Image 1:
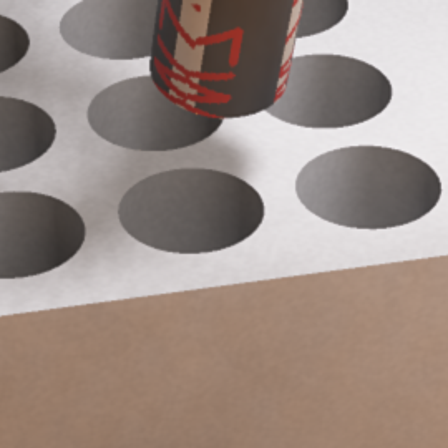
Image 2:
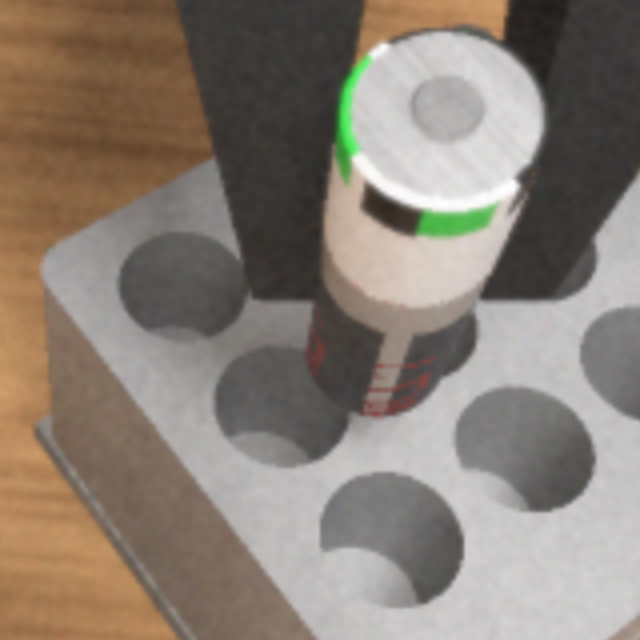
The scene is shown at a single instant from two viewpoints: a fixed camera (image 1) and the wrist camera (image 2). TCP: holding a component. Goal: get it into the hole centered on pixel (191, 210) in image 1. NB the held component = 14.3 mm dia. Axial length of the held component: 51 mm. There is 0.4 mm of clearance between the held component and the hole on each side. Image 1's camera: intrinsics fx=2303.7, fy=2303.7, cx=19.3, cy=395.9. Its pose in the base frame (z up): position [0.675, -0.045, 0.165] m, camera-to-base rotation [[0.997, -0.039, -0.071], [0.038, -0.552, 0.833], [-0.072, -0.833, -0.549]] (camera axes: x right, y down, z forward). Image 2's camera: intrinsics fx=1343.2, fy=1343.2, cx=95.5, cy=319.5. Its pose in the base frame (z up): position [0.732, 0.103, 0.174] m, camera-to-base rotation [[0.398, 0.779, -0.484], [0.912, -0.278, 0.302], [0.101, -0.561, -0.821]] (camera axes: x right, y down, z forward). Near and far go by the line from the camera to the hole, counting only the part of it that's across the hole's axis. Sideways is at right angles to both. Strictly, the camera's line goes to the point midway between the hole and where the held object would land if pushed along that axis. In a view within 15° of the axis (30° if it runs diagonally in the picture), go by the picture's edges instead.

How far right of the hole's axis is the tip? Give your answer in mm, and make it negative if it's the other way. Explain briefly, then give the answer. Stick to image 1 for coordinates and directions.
Tip at (218, 73), hole at (191, 210)
Gap along the axis ≈ 11.5 mm
Pushed straight in, it lands at (217, 166)
Its miss has a component of 26.7 px right
Scale that way ≈ 9.6 px/mm
Offset = 26.7 / 9.6 = 2.8 mm
Final answer: 2.8
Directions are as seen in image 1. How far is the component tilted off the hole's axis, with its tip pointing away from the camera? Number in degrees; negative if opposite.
9
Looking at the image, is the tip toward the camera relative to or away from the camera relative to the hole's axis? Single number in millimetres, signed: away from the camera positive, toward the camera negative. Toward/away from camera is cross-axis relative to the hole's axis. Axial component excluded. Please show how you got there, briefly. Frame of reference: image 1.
Image 1: tip at (218, 73), hole at (191, 210)
Image 2: tip at (375, 351), hole at (281, 405)
Let g be the gap along the axis, d the offset away from image 1's camera, and s the offset to the right in image 1
s ≈ 2.8 mm
In image 1 it looks 13.9 mm out along the axis: 0.81 g + 0.58 d = 13.9
In image 2 it looks 7.9 mm across the axis (right is positive): 0.78 d + 0.63 s = 7.9
Solving: g = 11.5 mm, d = 7.9 mm
Final answer: 7.9
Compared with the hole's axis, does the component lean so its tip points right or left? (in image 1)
left
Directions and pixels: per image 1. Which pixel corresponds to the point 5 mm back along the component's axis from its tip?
(224, 36)
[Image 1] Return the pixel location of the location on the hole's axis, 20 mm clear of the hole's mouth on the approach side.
(190, 43)
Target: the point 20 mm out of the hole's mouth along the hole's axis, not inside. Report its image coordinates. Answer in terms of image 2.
(306, 312)
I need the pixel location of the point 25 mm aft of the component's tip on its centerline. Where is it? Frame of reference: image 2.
(403, 256)
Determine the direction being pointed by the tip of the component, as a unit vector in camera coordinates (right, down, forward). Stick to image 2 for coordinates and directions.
[0.10, 0.35, 0.93]
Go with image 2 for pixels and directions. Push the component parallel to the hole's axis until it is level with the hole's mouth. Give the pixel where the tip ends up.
(356, 402)
